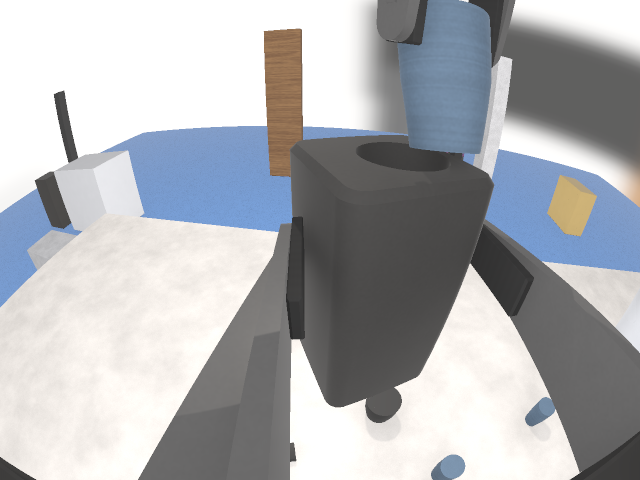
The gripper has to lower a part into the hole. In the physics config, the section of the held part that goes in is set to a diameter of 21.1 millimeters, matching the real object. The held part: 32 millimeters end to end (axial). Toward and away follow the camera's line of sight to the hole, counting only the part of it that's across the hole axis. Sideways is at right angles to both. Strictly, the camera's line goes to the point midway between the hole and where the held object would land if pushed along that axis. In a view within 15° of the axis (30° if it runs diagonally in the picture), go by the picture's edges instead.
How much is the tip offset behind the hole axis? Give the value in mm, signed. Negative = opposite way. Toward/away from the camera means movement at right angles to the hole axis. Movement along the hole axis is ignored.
4.6
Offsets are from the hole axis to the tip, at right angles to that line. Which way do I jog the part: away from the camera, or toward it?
toward
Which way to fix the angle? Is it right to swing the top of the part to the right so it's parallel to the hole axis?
yes
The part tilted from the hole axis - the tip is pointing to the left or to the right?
right
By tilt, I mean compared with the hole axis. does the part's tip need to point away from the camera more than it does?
yes
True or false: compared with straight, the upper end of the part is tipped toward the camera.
False
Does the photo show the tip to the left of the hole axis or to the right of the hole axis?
right
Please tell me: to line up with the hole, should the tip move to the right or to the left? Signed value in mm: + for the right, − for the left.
-9.3
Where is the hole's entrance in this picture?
[403, 154]
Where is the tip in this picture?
[444, 149]
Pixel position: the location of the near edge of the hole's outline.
[397, 168]
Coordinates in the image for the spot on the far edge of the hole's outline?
[407, 144]
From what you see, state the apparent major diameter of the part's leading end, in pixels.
71 px
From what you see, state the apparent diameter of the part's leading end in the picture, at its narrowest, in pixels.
4 px
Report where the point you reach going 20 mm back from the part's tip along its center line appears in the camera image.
[445, 64]
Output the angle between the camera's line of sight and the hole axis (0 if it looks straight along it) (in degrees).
74 deg
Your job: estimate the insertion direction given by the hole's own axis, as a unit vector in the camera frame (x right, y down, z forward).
[0.00, 0.84, 0.55]
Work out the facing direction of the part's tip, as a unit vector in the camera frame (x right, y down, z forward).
[0.03, 0.93, 0.37]
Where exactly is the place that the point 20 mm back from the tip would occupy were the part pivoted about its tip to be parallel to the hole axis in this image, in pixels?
[455, 63]
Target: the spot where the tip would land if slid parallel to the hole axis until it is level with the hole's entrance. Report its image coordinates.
[443, 156]
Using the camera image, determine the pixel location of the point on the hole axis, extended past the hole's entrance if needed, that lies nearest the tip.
[404, 146]
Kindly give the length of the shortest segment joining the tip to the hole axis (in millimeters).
10.4 mm
